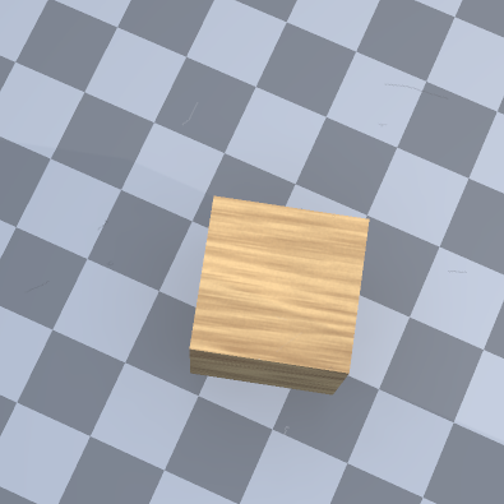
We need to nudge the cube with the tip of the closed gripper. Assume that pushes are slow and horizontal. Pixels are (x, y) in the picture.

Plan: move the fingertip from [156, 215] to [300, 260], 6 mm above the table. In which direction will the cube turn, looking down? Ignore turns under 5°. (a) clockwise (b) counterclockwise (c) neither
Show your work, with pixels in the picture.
In the picture, it goes mostly right.
The center of mass is at [275, 299]. Projected to the push's height, it's at [272, 310].
The push's line passes above the center of mass.
Pushing right, above the center of mass, turns it clockwise.
Answer: a
